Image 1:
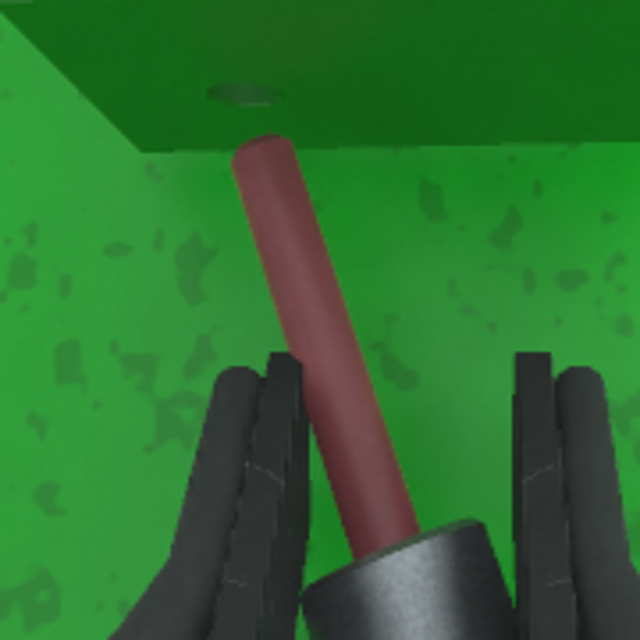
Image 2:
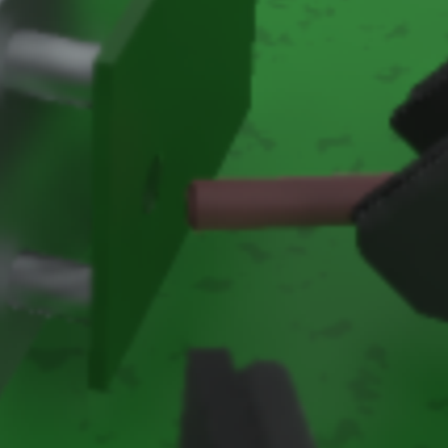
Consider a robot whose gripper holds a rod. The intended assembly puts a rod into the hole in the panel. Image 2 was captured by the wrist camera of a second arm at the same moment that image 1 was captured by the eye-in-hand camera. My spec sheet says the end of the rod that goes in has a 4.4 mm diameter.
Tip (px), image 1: (257, 143)
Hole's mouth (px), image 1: (244, 94)
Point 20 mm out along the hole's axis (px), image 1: (224, 412)
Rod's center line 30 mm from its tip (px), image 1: (408, 610)
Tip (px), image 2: (186, 205)
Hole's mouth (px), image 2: (152, 184)
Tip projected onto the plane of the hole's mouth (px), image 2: (154, 199)
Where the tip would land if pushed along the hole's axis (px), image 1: (260, 103)
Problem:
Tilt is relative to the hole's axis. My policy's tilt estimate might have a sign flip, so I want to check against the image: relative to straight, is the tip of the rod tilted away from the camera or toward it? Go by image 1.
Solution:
The tip is tilted away from the camera.
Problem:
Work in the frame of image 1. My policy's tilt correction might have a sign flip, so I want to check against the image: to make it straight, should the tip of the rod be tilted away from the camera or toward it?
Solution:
The tip should be tilted toward the camera.
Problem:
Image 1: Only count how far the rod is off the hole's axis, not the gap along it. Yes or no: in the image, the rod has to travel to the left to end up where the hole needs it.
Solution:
Yes
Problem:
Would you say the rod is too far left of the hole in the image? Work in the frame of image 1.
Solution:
No
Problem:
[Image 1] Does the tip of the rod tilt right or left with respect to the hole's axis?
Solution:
Left
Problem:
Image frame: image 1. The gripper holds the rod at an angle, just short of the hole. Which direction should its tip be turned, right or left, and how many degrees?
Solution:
Right, 20 degrees
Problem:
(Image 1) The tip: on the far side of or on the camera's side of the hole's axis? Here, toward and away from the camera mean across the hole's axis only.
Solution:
Far side
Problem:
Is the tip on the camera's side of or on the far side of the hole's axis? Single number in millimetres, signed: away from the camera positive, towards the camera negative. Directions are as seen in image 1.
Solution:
1.9
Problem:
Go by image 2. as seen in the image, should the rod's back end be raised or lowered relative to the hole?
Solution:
it should be lowered.
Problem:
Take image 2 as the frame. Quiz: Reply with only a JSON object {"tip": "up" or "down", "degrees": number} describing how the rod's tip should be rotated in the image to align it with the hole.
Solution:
{"tip": "up", "degrees": 14}
